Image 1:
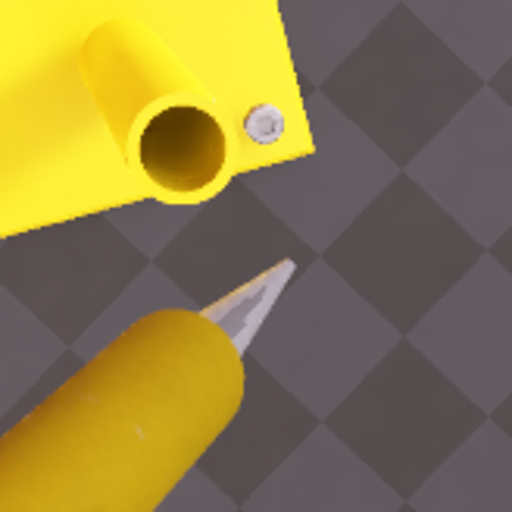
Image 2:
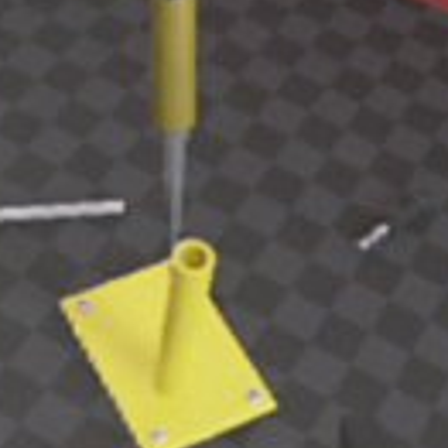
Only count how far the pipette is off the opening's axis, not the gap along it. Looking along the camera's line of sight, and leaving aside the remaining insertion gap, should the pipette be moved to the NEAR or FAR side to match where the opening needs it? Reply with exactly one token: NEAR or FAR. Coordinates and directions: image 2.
FAR
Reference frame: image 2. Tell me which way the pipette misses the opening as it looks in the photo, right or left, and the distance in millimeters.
Left, 5.1 millimeters
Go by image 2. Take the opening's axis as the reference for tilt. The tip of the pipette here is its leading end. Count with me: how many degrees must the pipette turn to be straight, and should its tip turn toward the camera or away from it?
20 degrees, away from the camera.
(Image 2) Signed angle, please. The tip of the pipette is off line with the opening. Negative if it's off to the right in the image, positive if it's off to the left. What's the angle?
-8°
